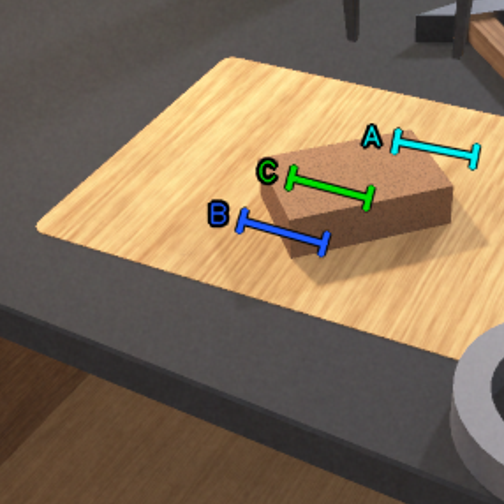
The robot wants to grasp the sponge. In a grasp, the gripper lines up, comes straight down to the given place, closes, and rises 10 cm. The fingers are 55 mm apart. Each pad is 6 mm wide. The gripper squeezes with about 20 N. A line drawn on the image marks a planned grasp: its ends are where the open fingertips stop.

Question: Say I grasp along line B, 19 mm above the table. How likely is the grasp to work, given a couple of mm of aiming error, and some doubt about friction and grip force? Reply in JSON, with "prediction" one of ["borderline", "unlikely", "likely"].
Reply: {"prediction": "unlikely"}
